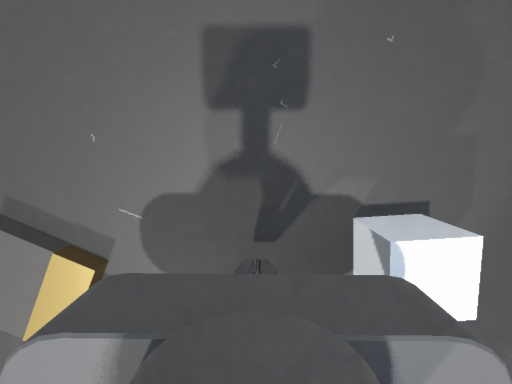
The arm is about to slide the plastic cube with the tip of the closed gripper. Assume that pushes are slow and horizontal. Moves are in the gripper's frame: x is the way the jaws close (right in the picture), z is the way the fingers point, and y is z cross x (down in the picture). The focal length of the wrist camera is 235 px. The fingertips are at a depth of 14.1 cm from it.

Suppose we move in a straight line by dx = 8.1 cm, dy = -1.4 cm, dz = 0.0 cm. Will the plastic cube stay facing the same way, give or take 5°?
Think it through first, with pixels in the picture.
The push goes from (255, 261) to (392, 239).
In the picture, it goes mostly right.
The center of mass is at (406, 261). Projected to the push's height, it's at (394, 253).
The push's line passes above the center of mass.
Pushing right, above the center of mass, turns it clockwise.
Answer: No.
